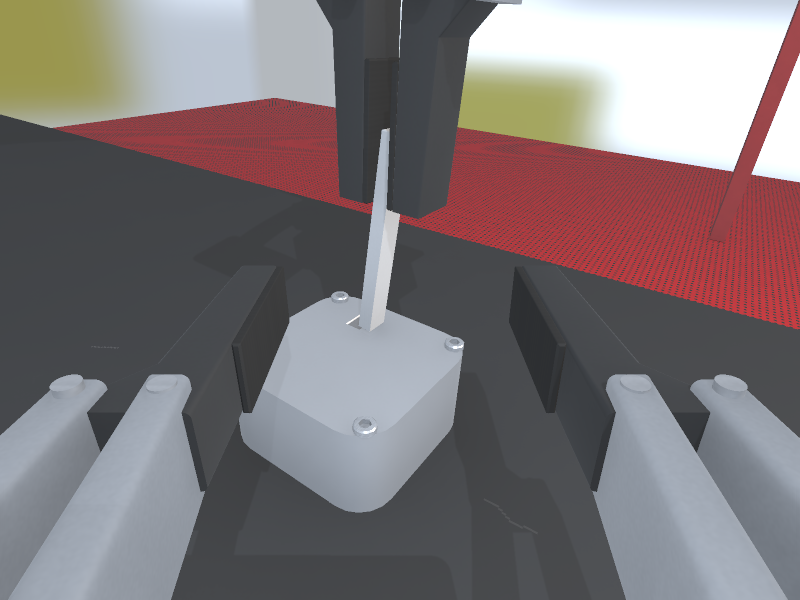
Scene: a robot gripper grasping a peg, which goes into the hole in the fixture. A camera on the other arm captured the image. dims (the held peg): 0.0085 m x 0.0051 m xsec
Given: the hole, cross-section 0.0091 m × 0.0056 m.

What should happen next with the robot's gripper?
Swing the peg's top 5 degrees left and 3 degrees away from the camera, pivoting on its leading end. Move the peg 4 mm left and 3 mm away from the camera. Then push it straight in.
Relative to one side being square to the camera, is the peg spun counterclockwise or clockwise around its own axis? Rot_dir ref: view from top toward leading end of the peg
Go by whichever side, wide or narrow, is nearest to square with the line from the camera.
Clockwise
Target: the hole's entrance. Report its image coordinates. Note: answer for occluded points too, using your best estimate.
(361, 320)
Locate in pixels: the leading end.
(371, 324)
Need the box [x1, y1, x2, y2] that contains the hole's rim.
[347, 313, 374, 328]
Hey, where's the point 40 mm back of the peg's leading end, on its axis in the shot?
(384, 224)
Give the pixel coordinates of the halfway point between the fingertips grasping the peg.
(392, 200)
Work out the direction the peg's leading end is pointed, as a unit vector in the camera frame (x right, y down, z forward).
[-0.14, 0.83, 0.54]
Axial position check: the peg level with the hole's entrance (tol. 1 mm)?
Yes
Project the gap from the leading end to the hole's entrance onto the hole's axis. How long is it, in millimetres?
0 mm
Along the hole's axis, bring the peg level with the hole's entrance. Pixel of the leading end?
(371, 325)
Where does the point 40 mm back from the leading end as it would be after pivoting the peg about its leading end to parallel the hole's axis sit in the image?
(373, 221)
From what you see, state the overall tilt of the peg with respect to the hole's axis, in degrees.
6 degrees
